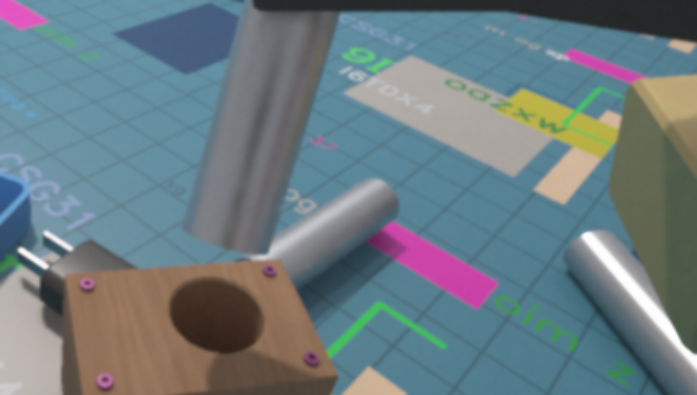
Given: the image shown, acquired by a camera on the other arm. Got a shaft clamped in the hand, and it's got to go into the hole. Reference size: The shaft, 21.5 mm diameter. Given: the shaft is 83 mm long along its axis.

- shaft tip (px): [225, 239]
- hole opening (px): [217, 313]
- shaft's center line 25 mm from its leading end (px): [254, 137]
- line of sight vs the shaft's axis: 79°
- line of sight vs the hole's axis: 43°
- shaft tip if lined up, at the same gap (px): [237, 233]
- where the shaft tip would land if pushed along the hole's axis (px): [206, 319]
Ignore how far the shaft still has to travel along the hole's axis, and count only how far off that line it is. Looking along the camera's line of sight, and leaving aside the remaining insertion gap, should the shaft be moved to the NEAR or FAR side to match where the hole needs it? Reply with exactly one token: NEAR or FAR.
FAR
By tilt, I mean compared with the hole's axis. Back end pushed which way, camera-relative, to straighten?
Toward the camera.
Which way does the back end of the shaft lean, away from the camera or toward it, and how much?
Away from the camera, 30 degrees.
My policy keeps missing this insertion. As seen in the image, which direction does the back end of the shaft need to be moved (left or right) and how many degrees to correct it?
Left, 3 degrees
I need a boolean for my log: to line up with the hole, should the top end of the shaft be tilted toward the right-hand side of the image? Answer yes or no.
no
